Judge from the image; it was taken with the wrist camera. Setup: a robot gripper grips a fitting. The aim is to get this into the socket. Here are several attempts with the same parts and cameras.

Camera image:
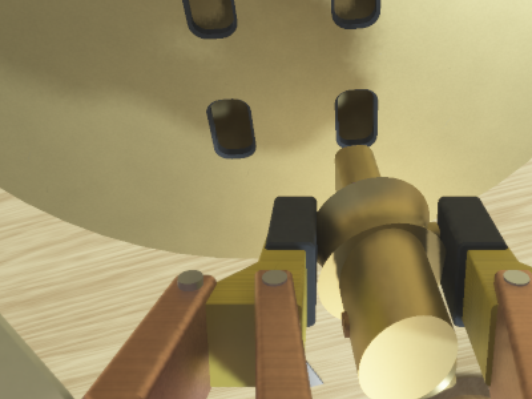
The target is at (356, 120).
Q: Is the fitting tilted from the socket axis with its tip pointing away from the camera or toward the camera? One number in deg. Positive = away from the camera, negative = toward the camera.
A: -1

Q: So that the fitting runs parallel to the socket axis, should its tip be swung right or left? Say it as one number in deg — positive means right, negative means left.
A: 5

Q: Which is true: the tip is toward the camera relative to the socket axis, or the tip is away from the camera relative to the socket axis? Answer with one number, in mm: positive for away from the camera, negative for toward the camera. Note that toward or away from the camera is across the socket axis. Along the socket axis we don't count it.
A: -5.7
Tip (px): (353, 173)
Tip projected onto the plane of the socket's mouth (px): (342, 108)

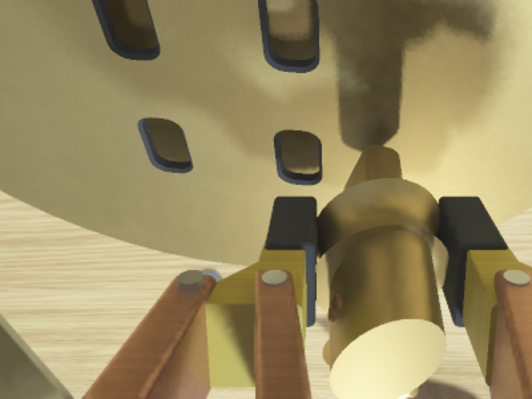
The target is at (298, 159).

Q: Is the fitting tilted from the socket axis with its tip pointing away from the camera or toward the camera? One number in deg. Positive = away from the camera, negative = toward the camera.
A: 8

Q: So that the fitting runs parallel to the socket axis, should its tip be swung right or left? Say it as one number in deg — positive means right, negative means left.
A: 6

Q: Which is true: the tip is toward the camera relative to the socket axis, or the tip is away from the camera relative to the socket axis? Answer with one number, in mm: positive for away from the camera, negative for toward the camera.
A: -4.8
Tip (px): (370, 172)
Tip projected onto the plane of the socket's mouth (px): (371, 159)

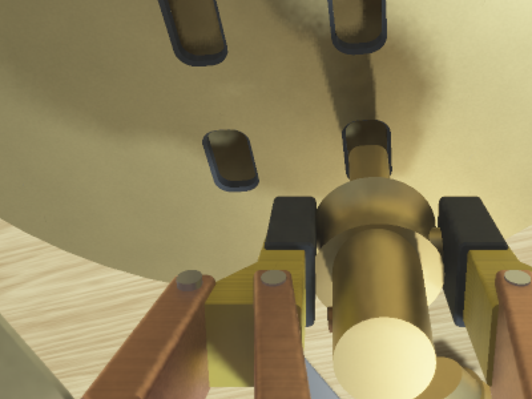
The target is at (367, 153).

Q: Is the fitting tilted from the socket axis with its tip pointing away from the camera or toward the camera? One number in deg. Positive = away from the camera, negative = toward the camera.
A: 0

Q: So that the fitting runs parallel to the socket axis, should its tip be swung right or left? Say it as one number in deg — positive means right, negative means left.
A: 0

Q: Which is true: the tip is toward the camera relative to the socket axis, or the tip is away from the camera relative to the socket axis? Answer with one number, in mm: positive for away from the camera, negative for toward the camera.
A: 0.1
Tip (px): (369, 172)
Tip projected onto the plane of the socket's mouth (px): (367, 153)

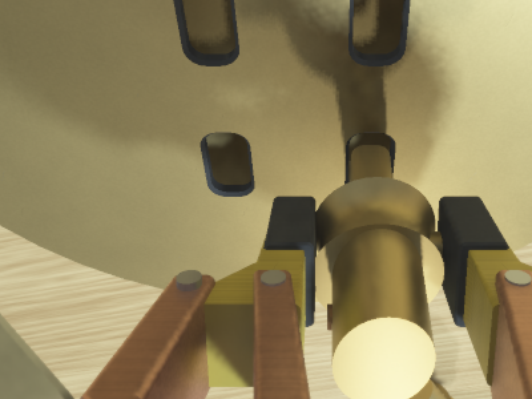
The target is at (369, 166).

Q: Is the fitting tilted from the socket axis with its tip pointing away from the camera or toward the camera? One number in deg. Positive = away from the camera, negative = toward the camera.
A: 0

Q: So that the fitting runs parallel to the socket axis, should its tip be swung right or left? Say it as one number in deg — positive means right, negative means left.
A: 0

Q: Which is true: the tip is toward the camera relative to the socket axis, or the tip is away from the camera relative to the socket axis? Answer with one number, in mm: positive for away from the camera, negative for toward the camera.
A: -0.2
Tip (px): (369, 172)
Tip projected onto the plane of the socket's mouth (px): (368, 165)

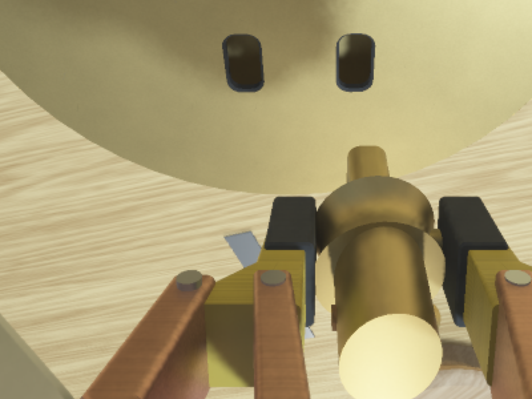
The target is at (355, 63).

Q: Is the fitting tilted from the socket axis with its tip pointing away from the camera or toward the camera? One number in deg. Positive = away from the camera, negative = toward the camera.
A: 1

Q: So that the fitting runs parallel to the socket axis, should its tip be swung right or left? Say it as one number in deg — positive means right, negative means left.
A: 2

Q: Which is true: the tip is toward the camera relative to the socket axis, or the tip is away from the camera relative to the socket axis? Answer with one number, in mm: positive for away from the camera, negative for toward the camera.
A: -2.4
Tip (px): (365, 173)
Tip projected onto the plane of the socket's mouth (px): (355, 58)

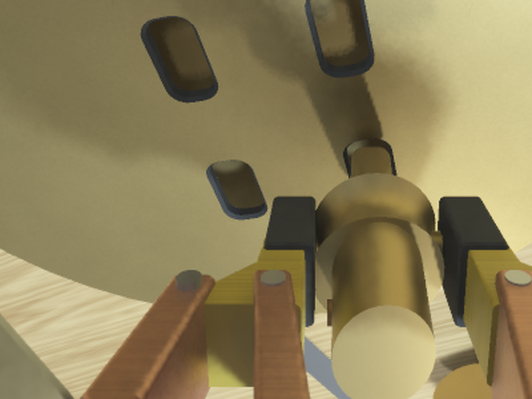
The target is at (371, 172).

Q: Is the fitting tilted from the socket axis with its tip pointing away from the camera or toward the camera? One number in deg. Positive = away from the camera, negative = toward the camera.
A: 3

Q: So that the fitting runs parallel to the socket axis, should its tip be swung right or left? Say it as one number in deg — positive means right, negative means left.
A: 0

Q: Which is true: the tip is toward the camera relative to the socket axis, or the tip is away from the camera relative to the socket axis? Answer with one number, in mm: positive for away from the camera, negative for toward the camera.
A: -1.7
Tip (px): (369, 175)
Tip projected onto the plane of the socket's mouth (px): (368, 168)

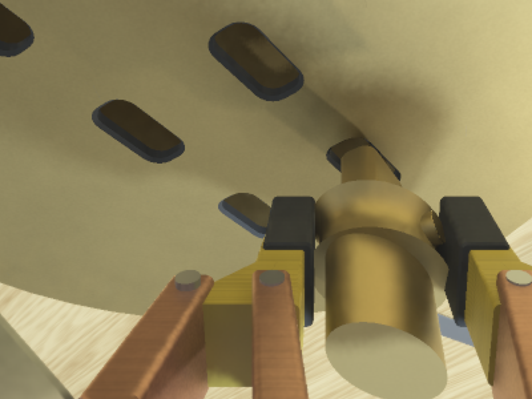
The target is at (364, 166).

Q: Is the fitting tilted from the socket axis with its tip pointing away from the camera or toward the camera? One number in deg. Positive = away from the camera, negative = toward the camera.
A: 5

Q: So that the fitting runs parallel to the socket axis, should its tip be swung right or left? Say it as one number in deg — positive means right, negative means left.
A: -1

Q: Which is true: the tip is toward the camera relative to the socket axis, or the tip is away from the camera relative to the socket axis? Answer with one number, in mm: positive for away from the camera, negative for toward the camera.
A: -1.0
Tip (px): (372, 172)
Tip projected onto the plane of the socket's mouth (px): (371, 163)

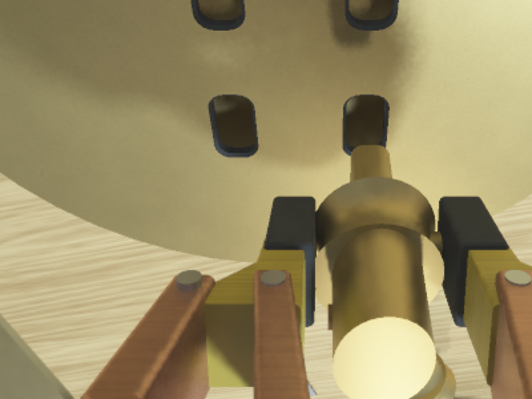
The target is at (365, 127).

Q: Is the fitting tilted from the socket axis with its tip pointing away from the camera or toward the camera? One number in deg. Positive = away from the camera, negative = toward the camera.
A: 0

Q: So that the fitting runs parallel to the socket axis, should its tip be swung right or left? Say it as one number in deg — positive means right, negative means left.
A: 0

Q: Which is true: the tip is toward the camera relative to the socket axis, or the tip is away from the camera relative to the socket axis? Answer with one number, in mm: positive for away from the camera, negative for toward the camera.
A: 0.0
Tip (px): (368, 172)
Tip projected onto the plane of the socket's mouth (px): (365, 127)
